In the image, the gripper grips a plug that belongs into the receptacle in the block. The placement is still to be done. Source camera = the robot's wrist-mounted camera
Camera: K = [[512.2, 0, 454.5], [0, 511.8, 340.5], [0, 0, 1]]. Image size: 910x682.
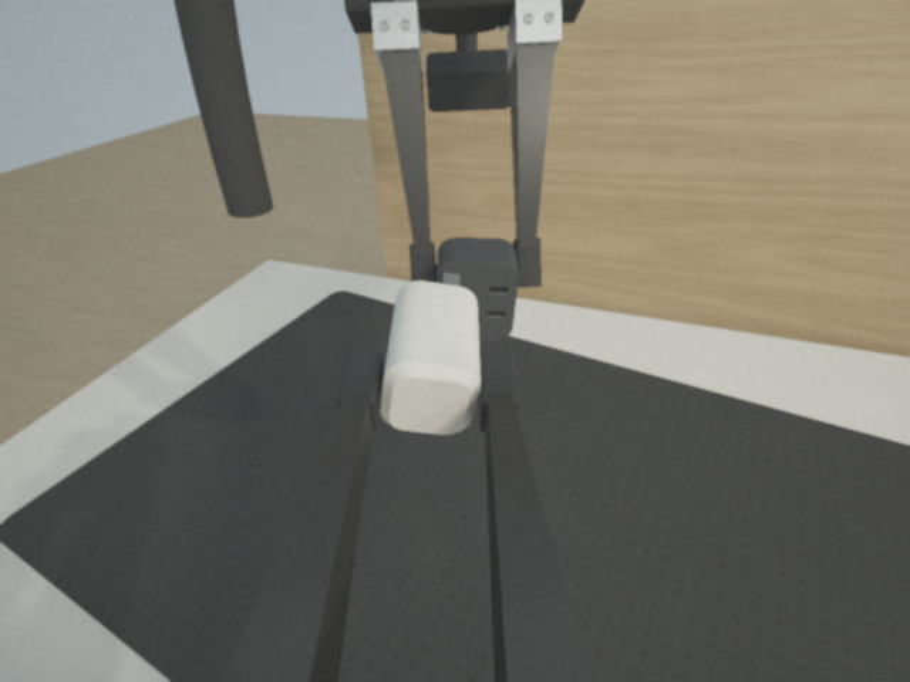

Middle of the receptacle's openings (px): (484, 302)
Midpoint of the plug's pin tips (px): (436, 286)
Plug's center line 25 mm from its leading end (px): (433, 327)
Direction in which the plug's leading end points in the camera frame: [0.01, -0.66, 0.75]
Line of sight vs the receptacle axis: 37.3°
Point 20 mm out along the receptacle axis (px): (486, 333)
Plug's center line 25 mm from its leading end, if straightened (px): (433, 327)
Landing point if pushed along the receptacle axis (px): (436, 272)
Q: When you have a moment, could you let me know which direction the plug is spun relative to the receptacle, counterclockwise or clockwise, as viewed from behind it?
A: Clockwise
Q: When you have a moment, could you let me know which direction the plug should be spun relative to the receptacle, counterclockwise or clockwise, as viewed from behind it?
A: Counterclockwise
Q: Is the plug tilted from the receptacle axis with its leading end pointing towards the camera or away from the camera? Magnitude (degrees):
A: 0.0°
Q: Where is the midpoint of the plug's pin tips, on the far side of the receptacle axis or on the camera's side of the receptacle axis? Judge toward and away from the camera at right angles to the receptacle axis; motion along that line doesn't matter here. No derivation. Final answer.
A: Camera's side
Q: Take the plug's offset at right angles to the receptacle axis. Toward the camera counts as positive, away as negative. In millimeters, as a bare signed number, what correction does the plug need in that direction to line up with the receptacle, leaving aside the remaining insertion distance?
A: -15.2
